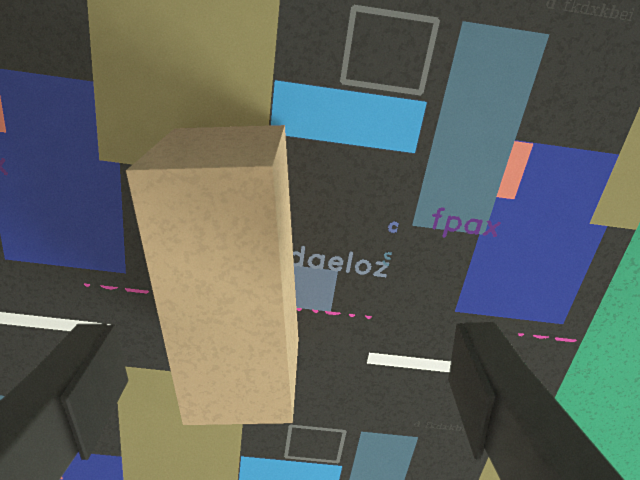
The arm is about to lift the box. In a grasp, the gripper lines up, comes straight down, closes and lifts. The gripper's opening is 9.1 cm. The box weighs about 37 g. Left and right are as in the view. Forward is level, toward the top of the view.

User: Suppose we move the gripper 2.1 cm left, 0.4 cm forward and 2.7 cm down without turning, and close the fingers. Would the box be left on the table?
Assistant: No.

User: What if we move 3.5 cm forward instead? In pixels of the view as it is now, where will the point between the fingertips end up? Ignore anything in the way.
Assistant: (282, 240)

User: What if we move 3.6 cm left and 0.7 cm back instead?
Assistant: (160, 372)
